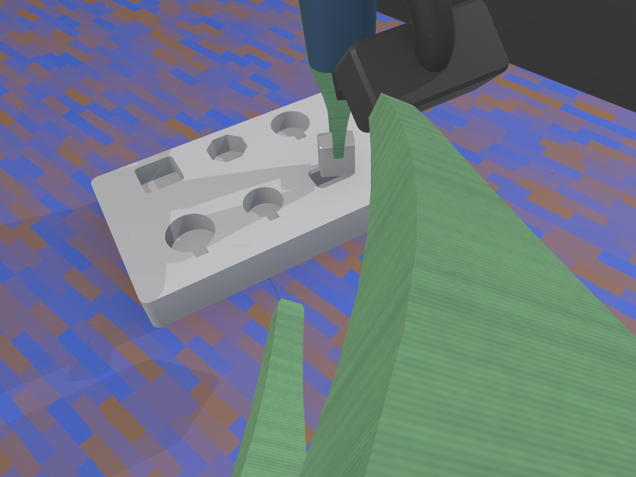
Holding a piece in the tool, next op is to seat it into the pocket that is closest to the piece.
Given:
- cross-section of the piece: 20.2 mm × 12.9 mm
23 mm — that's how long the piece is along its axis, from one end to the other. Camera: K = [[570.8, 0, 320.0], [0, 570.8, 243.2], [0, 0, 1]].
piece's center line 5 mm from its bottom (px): (336, 162)
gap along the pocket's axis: 0.2 mm
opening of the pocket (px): (330, 173)
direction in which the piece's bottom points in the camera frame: [0.04, 0.63, 0.78]
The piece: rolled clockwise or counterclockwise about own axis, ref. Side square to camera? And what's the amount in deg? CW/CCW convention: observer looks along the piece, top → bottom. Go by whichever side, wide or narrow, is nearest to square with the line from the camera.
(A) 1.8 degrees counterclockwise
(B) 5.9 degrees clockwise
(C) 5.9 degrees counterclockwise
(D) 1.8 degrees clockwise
C
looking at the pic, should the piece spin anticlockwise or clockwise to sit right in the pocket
anticlockwise
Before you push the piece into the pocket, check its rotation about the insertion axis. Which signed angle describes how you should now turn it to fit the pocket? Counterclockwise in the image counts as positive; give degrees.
+22.7°
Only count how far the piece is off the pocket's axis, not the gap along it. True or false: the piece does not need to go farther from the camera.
True
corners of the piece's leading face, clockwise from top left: (319, 163), (351, 160), (354, 174), (321, 177)
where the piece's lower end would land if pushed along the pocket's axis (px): (336, 168)
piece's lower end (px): (336, 168)
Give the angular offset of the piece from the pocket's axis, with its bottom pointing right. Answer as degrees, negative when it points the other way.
-0.1
